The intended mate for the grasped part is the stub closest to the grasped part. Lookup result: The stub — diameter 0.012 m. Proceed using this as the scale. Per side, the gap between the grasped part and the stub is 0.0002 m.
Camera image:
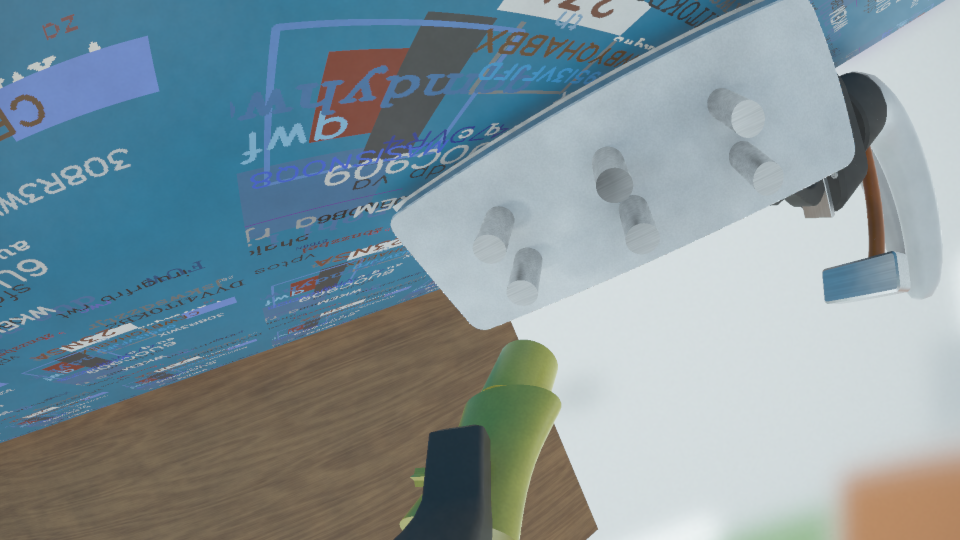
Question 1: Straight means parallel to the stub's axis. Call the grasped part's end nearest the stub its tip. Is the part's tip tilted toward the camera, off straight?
No.

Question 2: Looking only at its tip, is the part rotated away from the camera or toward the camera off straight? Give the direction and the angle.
Away from the camera, 6°

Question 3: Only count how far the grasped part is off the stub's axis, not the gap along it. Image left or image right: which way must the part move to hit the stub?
Image left

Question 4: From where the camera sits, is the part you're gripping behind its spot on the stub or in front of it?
Behind

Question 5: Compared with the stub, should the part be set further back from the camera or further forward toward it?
Further forward

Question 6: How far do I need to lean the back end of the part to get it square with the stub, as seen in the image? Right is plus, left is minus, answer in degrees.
9°

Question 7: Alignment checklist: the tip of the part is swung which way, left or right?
right

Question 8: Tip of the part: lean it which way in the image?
Left
